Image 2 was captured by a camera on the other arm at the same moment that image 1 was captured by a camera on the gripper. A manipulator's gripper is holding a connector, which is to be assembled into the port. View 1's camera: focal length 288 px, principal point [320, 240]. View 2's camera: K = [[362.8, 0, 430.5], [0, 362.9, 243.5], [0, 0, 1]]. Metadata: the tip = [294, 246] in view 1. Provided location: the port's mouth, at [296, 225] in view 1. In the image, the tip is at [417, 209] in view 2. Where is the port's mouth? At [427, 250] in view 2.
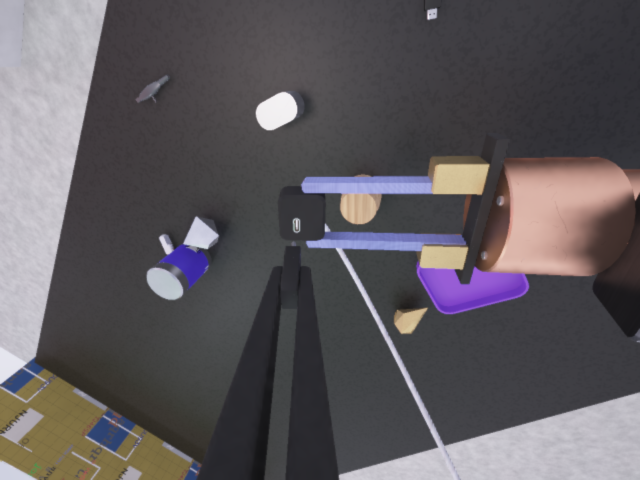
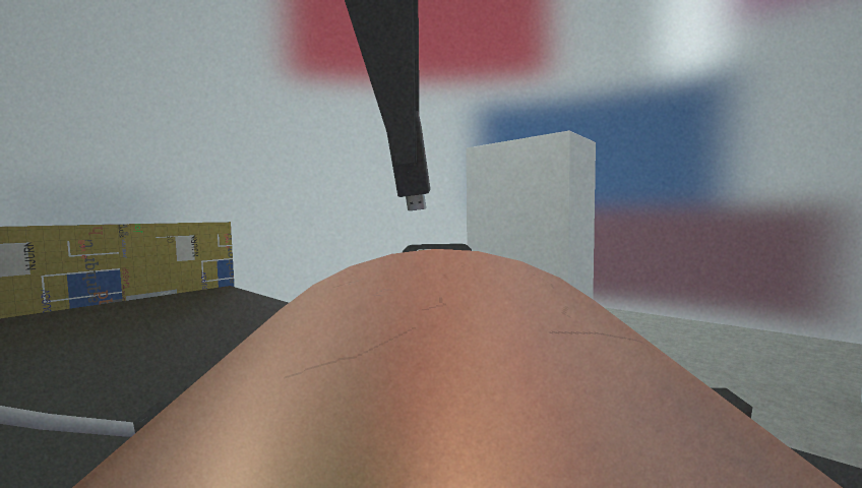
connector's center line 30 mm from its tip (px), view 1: [290, 284]
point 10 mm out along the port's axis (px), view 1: [295, 233]
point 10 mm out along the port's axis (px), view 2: [426, 229]
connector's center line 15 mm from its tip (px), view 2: [411, 175]
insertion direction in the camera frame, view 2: [0.04, 0.95, 0.32]
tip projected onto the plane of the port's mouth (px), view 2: [419, 250]
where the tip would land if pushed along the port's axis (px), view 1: [295, 230]

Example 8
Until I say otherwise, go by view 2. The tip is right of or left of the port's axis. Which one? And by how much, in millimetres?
left, 4 mm

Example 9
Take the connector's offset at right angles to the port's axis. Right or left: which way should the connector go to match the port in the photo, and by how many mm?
Right, 4 mm

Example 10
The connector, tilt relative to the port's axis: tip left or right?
right

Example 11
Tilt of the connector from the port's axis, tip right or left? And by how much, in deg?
right, 6 degrees

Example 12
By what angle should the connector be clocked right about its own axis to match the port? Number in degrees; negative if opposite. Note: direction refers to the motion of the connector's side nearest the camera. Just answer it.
0

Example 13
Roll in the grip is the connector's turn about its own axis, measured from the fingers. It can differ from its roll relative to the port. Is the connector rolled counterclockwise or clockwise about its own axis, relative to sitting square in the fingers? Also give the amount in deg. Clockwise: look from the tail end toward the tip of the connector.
0 degrees

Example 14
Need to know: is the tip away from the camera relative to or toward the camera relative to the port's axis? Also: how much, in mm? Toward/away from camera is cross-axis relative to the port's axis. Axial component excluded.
away, 1 mm

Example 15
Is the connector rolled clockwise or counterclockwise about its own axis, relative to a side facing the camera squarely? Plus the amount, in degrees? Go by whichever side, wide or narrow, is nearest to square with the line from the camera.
clockwise, 8 degrees

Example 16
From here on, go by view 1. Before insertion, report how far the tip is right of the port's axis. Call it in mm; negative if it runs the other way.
0

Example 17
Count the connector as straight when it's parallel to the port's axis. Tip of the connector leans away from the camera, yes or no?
No

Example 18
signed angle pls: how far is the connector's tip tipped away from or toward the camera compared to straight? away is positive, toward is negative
-6°
